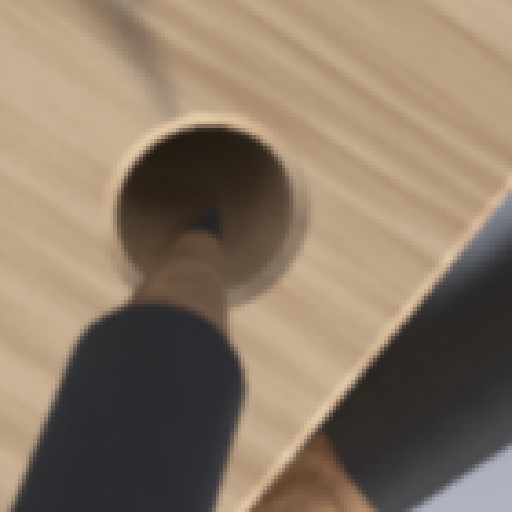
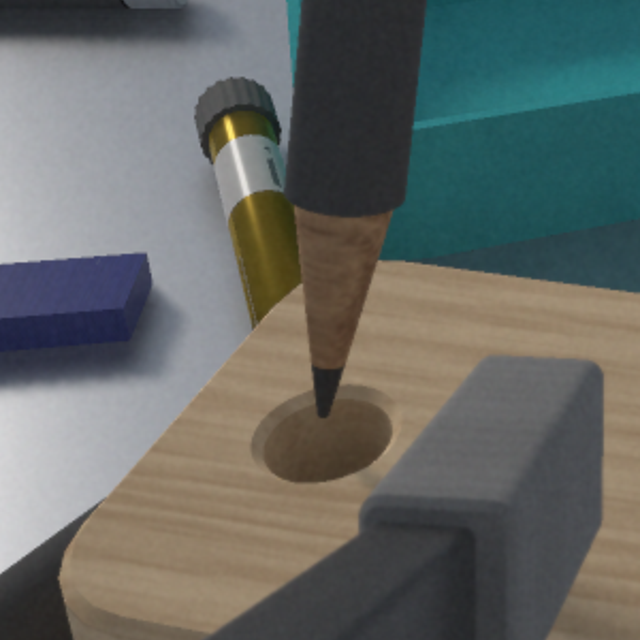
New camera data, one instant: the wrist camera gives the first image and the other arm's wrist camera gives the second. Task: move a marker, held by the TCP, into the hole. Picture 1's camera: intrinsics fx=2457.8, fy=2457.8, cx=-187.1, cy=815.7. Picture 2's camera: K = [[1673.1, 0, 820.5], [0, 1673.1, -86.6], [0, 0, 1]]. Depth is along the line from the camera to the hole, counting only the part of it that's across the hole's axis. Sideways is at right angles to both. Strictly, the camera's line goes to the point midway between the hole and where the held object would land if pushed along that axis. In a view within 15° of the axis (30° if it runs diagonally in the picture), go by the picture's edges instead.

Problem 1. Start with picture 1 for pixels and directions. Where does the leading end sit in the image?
[211, 215]
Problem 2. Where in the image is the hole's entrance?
[205, 216]
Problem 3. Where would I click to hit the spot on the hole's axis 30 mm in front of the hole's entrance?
[240, 363]
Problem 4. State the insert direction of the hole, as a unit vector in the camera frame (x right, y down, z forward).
[0.05, -0.54, 0.84]
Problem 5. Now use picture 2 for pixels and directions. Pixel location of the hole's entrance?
[327, 432]
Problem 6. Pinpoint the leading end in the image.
[323, 415]
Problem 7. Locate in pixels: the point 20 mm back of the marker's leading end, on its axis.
[339, 248]
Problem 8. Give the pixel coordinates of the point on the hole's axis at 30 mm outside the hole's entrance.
[290, 204]
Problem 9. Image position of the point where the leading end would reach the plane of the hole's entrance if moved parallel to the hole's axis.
[327, 439]
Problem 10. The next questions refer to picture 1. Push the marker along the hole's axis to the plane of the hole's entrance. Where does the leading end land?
[207, 201]
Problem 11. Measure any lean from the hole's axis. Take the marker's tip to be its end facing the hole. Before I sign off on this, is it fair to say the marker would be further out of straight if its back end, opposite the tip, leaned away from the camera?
Yes
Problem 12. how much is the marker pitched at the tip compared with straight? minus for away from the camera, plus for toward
+3°
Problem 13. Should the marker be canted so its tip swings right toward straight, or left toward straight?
Left
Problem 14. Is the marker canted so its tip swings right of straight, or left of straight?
Right
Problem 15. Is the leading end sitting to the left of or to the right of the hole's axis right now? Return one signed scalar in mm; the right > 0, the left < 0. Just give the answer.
0
